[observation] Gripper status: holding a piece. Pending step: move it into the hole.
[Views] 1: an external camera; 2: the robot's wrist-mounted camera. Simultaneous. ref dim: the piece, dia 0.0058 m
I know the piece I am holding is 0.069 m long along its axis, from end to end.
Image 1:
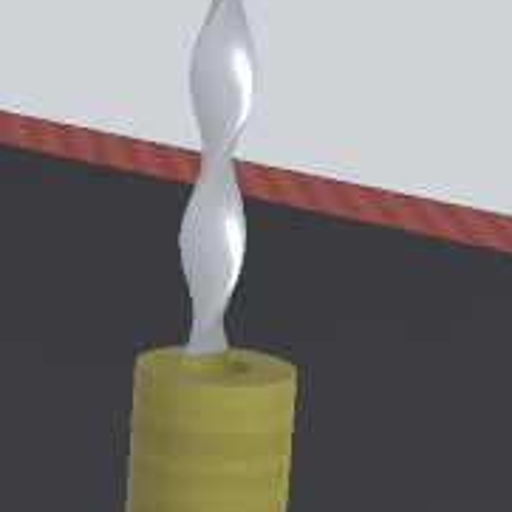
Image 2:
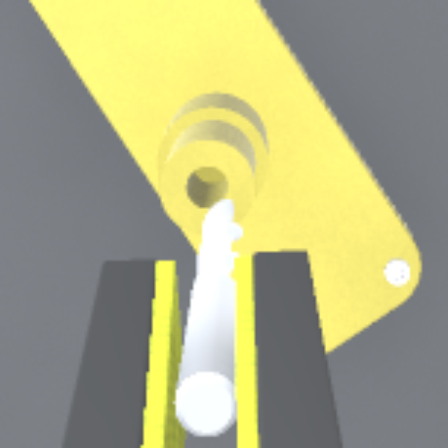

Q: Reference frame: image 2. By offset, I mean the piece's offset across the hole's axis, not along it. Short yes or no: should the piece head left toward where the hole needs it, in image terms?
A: Yes

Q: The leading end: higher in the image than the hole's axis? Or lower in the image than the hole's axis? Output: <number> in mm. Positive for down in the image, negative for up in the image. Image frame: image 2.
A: +4

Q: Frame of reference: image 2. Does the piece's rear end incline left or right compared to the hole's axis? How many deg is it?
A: 0°

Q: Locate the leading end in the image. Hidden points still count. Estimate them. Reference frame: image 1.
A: (206, 349)

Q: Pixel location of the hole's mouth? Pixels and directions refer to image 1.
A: (216, 365)

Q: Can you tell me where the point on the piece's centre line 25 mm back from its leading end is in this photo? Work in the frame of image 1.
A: (222, 68)

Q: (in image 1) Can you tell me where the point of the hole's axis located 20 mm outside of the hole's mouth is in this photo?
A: (232, 138)

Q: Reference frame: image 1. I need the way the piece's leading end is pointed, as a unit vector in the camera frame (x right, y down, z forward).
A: [-0.06, 0.98, 0.20]

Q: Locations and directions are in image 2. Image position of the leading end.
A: (223, 217)

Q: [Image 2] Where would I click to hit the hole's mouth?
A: (207, 187)

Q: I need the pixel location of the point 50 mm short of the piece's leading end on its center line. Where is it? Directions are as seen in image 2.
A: (213, 333)

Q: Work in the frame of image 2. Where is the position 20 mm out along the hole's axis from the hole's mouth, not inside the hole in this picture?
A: (200, 221)

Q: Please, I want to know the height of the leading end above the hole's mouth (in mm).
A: 0 mm

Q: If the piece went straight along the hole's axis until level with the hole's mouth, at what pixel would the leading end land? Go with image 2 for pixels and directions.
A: (224, 217)

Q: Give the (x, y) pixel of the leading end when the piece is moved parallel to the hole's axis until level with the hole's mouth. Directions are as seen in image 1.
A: (205, 351)

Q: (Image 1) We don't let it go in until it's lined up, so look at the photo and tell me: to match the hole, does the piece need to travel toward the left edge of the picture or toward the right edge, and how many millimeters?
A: Toward the right edge, 1 mm

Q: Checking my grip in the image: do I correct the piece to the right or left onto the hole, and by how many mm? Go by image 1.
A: Right, 1 mm
